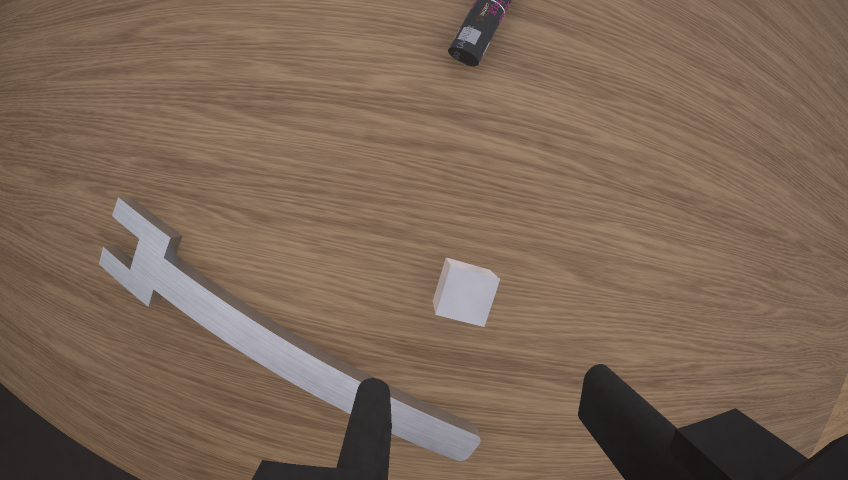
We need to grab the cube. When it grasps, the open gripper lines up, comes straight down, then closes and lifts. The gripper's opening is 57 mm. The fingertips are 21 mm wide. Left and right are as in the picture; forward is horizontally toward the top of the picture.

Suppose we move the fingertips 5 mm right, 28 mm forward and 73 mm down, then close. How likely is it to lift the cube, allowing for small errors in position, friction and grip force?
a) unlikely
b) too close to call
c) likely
c

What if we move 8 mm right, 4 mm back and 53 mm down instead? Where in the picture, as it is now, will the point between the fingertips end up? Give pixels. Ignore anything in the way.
[482, 347]

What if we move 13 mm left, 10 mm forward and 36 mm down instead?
[436, 331]

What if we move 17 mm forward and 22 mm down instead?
[479, 325]

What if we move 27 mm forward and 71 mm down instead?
[461, 268]

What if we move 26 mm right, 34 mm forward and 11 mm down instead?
[567, 280]

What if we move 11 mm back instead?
[487, 433]

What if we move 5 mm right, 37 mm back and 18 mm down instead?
[485, 458]
